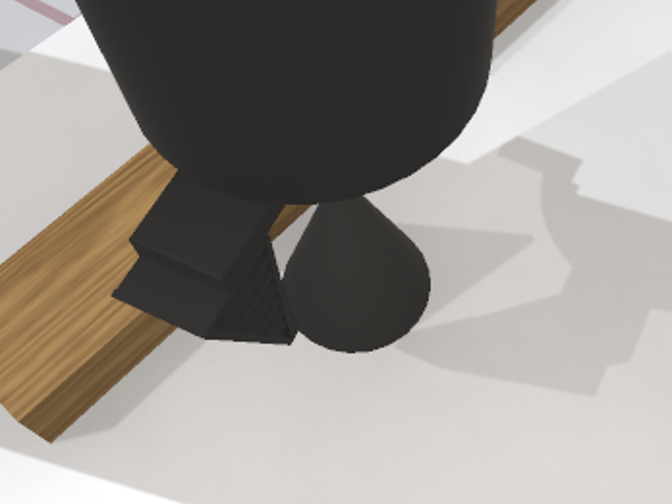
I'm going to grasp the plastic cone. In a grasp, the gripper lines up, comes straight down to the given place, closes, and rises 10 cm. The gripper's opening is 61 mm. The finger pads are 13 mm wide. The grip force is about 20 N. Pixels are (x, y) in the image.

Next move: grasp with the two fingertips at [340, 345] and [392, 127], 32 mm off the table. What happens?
It's held firmly, and lifts cleanly.
